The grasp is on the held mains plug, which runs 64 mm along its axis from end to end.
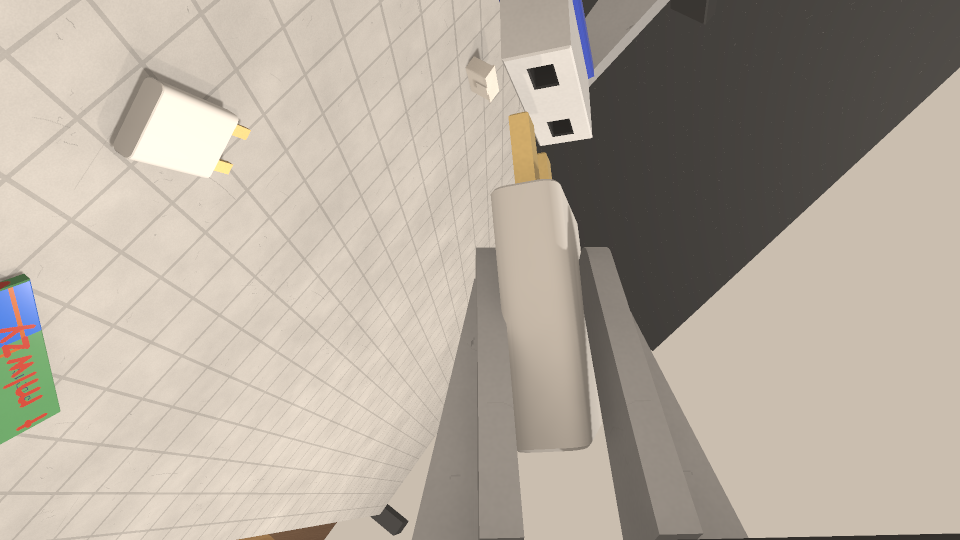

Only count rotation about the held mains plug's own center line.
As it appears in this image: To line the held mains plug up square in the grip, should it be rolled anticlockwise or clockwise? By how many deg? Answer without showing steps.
18° clockwise
